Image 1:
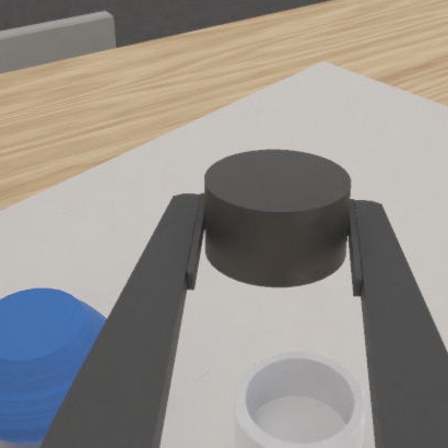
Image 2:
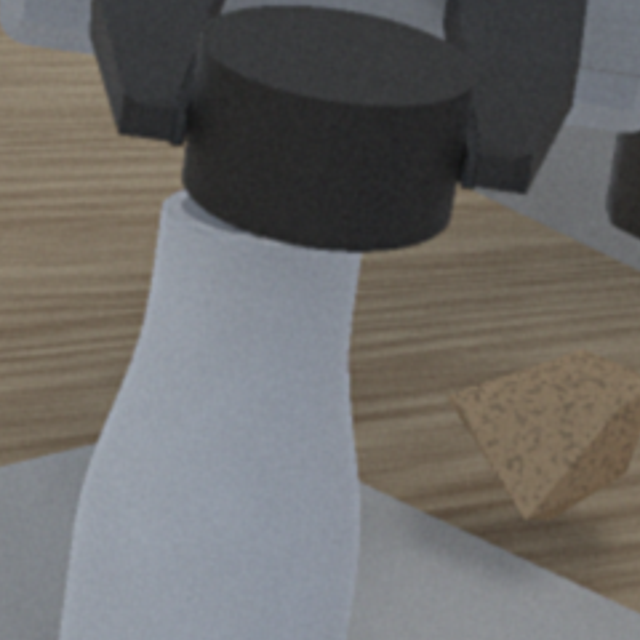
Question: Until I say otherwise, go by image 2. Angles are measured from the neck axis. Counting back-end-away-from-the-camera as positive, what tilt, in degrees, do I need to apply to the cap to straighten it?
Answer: 7 degrees
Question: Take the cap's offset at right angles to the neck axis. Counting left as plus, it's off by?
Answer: -5.8 mm
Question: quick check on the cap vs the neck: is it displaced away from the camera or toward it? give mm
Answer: toward the camera, 31.0 mm
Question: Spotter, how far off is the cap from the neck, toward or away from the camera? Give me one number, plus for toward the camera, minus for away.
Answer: +31.0 mm
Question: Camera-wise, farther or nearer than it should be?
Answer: Nearer
